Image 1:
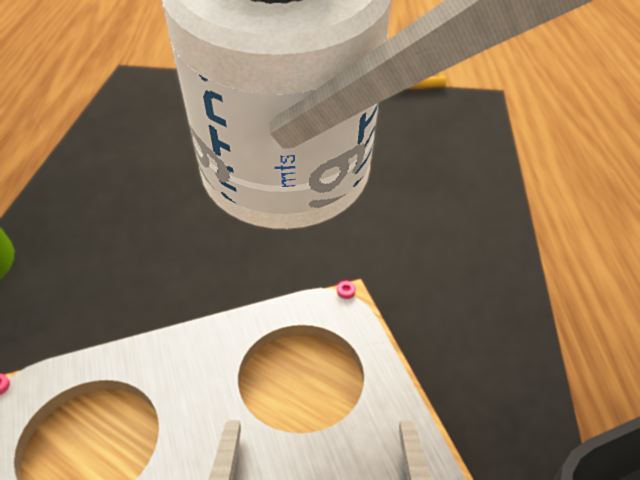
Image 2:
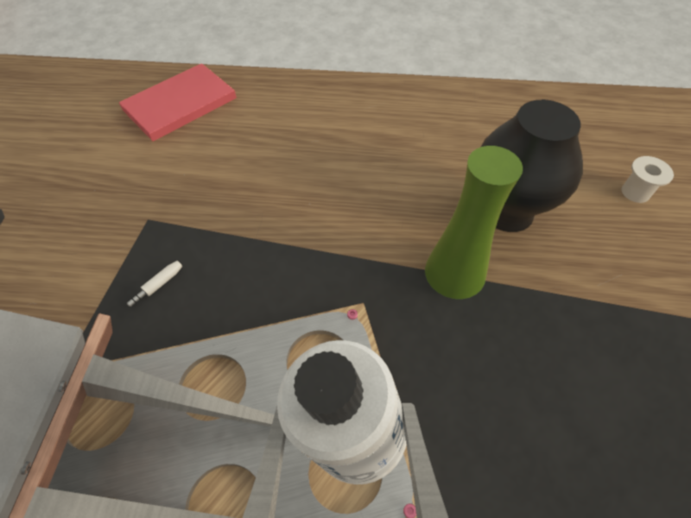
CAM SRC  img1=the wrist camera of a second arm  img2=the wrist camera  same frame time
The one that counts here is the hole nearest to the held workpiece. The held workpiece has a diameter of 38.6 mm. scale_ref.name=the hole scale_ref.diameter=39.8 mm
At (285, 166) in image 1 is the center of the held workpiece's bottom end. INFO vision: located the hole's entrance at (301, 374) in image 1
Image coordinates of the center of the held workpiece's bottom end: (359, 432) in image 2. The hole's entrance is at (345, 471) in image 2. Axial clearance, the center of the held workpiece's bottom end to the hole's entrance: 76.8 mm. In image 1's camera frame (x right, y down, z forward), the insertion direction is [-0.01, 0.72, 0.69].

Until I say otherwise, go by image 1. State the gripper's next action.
Tilt the held workpiece's upper end 11.4 degrees further from the camera, pivoting on its lower end. Shift the held workpiece 0.25 cm to the right and 0.56 cm nearer to the camera. Then push it straight in.
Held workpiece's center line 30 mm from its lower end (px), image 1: (281, 59)
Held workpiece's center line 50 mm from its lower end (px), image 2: (332, 392)
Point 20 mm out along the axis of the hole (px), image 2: (345, 464)
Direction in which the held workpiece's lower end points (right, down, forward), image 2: [0.20, 0.55, 0.81]
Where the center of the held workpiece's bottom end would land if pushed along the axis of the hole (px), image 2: (356, 467)
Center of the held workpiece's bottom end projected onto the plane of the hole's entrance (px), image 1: (292, 360)
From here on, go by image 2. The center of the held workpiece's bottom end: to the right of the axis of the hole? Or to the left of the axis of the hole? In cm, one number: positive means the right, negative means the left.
0.57
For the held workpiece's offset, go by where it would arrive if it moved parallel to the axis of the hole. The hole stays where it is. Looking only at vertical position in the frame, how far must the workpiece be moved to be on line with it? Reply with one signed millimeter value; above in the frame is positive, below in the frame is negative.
-2.2 mm
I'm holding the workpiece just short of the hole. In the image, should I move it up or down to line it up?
down
